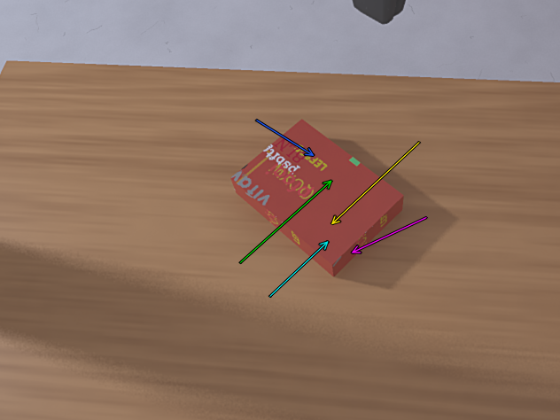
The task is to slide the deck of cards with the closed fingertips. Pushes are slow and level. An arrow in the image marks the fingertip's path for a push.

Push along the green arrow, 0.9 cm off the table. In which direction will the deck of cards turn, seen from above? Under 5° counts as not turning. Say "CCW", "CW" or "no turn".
no turn
